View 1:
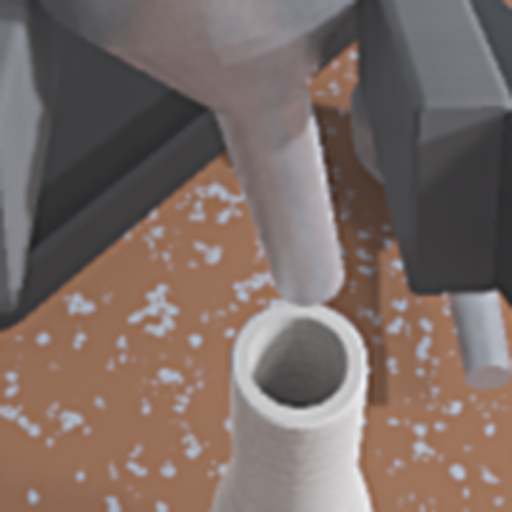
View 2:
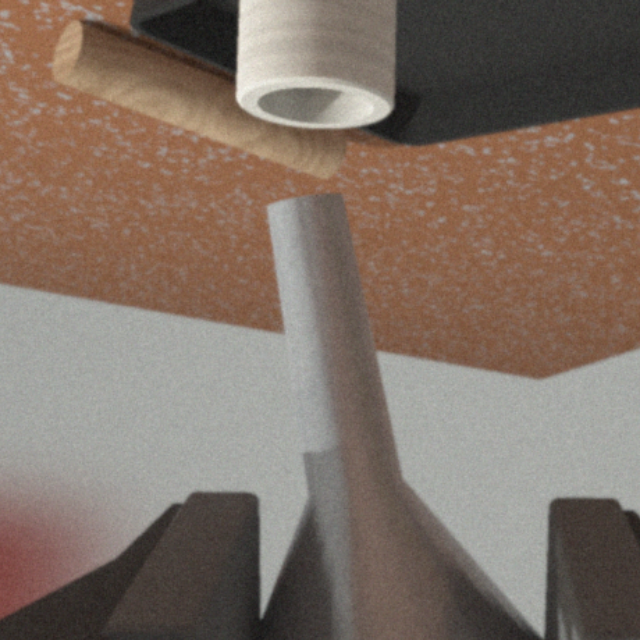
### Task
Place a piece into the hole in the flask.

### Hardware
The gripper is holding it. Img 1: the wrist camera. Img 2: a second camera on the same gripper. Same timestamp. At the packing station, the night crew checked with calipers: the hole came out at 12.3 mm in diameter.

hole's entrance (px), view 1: (298, 361)
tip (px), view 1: (308, 277)
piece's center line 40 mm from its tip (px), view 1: (242, 28)
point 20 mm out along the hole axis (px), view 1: (303, 264)
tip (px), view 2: (305, 201)
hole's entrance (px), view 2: (315, 106)
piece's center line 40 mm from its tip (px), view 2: (369, 561)
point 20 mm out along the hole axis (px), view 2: (310, 292)
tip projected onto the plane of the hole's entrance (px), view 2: (307, 121)
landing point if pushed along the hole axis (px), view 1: (306, 319)
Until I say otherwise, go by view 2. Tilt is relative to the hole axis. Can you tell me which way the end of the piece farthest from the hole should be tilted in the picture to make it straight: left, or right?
Left
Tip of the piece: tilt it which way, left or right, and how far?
12° to the right
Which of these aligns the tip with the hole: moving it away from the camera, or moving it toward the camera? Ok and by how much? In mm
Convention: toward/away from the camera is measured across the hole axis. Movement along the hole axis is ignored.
toward, 6 mm
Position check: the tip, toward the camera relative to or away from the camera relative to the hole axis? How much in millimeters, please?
away, 6 mm
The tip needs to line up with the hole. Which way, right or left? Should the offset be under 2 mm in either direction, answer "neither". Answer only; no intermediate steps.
neither
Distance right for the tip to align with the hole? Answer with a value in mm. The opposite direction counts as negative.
1
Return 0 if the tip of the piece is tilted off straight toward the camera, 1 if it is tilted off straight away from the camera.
0
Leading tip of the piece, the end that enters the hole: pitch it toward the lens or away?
Away
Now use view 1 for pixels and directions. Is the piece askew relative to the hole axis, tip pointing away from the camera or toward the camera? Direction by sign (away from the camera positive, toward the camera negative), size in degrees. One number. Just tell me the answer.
-5
